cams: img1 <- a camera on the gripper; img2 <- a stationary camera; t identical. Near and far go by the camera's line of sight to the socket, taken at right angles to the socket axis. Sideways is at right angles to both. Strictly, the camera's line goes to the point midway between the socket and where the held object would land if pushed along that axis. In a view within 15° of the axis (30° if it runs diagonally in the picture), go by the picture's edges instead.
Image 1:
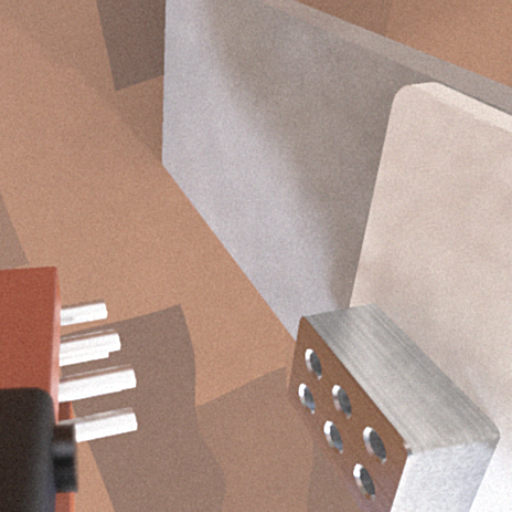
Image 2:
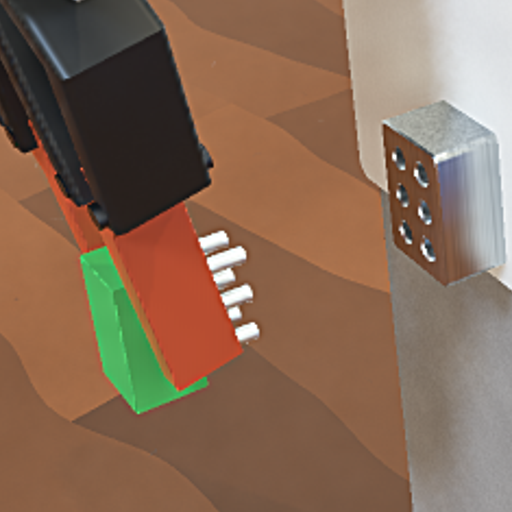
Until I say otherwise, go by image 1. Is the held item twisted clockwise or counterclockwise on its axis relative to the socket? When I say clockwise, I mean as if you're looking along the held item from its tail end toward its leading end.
counterclockwise

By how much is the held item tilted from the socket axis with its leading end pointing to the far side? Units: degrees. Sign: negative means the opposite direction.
0.0

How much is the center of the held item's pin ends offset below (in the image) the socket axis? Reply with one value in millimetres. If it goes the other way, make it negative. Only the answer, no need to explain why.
-14.9

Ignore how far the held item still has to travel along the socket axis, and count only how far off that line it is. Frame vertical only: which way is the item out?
Toward the top
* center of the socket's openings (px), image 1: [337, 420]
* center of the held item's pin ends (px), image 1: [117, 360]
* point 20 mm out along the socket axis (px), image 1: [216, 446]
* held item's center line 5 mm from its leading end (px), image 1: [86, 366]
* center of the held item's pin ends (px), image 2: [240, 284]
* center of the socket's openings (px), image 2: [413, 203]
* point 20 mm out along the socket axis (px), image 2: [319, 238]
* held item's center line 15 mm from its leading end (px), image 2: [166, 312]
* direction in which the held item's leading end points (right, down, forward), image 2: [0.87, -0.27, 0.42]
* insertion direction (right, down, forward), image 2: [0.87, -0.27, 0.42]
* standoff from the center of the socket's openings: 32.4 mm
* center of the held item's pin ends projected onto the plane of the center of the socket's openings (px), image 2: [389, 228]
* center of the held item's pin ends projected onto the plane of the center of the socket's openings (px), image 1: [310, 323]
